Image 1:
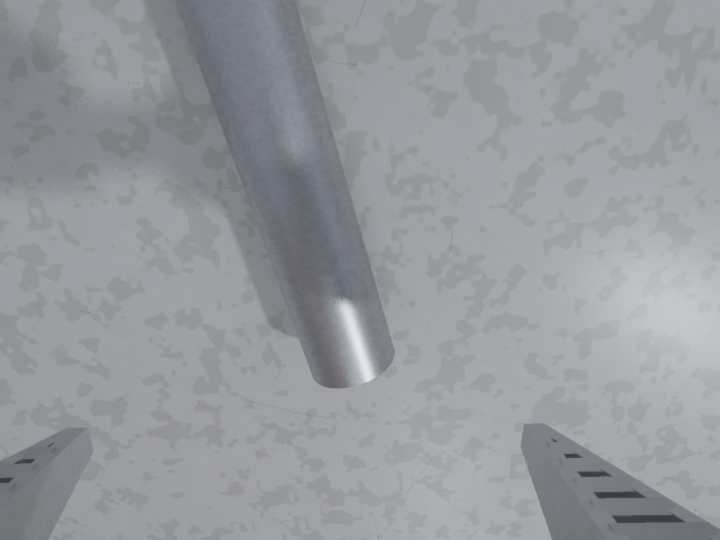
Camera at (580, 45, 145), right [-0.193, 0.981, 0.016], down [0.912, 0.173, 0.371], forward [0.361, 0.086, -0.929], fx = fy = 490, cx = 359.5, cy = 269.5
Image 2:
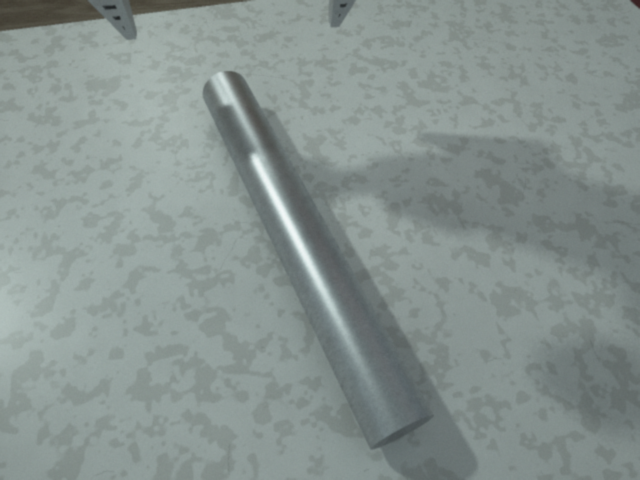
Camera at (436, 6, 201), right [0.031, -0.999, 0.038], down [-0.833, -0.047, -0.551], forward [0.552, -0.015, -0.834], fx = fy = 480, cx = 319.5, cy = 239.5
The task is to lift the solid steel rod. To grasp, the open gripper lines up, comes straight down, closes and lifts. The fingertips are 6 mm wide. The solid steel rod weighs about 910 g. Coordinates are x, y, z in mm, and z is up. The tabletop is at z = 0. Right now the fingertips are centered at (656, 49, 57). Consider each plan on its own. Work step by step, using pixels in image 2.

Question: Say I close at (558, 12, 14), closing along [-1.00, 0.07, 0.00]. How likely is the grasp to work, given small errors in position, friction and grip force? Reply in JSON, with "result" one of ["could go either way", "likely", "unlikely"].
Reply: Open fingertips: (283, 341) and (309, 167)
Their height above the table: 14 mm
Way in: clear.
The fingers overlap it by 13 mm from their tips.
They meet a corner or a slope.
That's too steep for friction to hold.
Answer: {"result": "unlikely"}

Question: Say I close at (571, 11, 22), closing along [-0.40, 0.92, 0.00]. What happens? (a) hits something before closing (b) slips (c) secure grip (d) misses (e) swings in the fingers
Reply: Open fingertips: (200, 241) and (393, 184)
Their height above the table: 22 mm
Way in: clear.
The fingers overlap it by 5 mm from their tips.
They meet a corner or a slope.
That's too steep for friction to hold.
Answer: b

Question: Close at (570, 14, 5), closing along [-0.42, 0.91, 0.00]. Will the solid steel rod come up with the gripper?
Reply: Open fingertips: (199, 264) and (381, 205)
Their height above the table: 5 mm
Way in: clear.
The fingers overlap it by 22 mm from their tips.
Width at the pads: 26 mm
Once gripped, the pads press on it head-on.
Weight: about 910 g
Center of mass: (294, 224), 1 mm horizontally from the middle of where it's gripped
The pads can hold that.
Answer: Yes
